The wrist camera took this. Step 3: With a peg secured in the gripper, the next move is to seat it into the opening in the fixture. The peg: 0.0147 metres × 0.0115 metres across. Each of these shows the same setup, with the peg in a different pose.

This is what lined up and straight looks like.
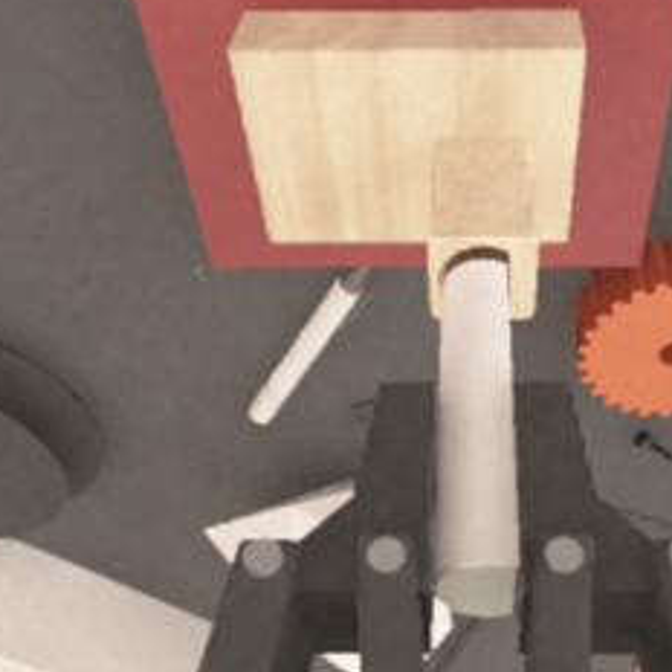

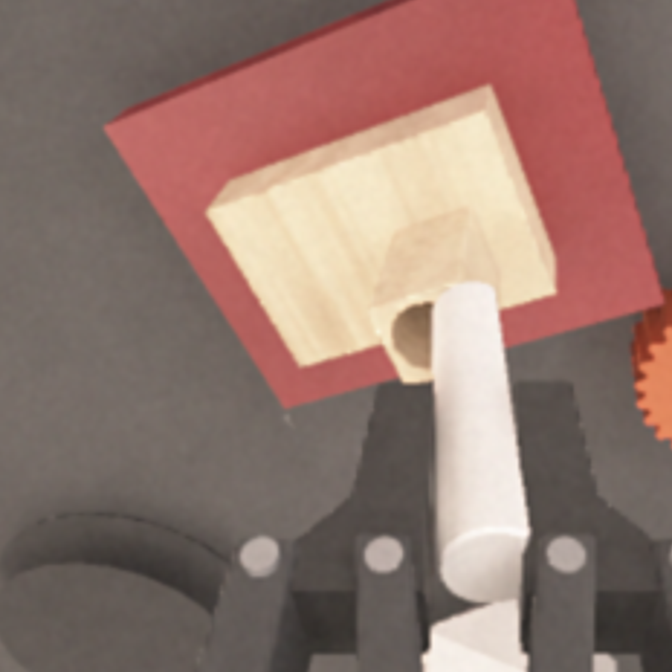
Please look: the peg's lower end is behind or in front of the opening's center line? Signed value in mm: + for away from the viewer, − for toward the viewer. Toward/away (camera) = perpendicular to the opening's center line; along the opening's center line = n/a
-8

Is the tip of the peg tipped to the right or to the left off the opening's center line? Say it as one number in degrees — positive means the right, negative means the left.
-7.0
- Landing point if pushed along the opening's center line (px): (471, 309)

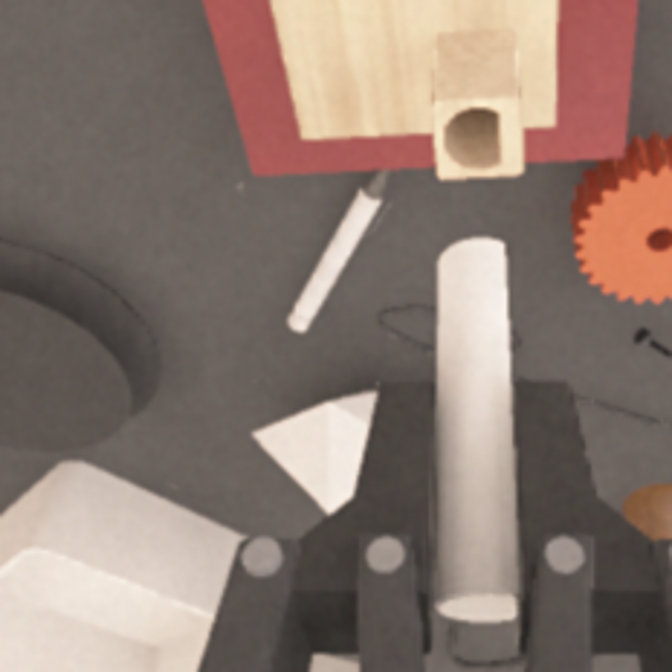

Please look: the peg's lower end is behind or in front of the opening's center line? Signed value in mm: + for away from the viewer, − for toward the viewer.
-5

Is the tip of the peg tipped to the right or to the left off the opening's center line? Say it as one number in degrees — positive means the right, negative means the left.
-0.7
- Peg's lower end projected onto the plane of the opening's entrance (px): (478, 119)

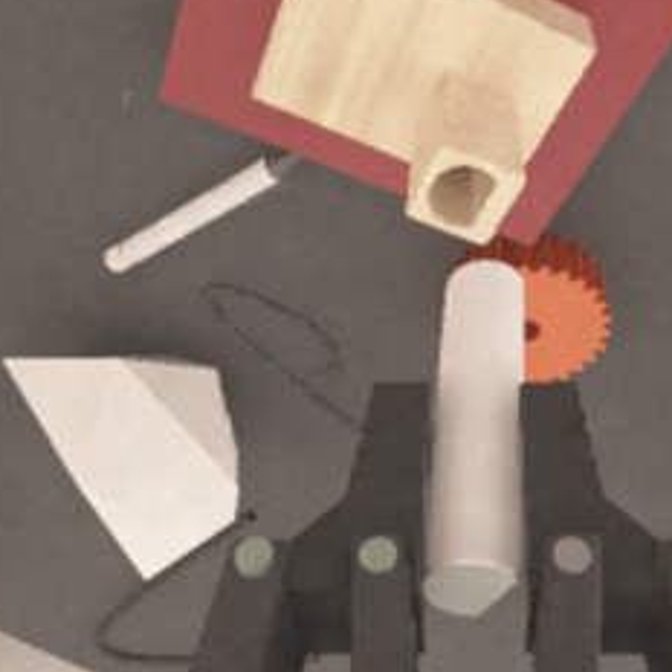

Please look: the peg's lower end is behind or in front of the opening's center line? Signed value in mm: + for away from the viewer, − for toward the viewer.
-3

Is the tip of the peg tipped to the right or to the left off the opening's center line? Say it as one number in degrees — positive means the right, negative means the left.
2.4
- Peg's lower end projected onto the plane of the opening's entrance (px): (484, 185)
